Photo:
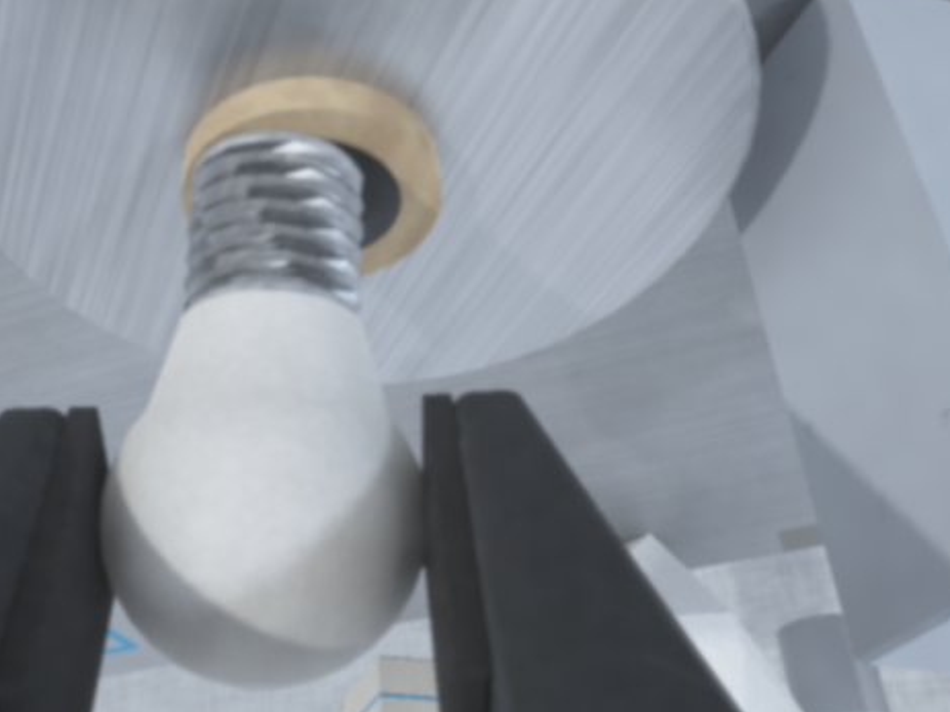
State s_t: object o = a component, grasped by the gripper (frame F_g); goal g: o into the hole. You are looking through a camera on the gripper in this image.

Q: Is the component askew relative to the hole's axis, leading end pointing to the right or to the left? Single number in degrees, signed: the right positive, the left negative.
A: 1
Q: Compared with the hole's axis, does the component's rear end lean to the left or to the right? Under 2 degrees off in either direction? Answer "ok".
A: ok
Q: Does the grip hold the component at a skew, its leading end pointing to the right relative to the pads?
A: yes
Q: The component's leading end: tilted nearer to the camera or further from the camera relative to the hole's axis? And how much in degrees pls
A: nearer, 11 degrees
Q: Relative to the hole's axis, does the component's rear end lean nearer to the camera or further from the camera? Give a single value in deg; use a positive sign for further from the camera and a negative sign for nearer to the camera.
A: 11
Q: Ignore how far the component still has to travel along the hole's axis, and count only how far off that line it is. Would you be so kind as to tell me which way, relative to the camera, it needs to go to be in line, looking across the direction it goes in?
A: Away from the camera
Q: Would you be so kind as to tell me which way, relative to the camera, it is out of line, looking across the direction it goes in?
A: Toward the camera
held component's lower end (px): (277, 175)
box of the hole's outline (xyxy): [223, 139, 401, 259]
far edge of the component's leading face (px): (278, 217)
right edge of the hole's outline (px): (401, 204)
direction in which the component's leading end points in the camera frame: [0.00, -0.91, 0.41]
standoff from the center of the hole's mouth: 1.3 mm
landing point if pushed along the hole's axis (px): (277, 163)
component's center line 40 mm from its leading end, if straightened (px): (267, 650)
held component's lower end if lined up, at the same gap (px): (312, 215)
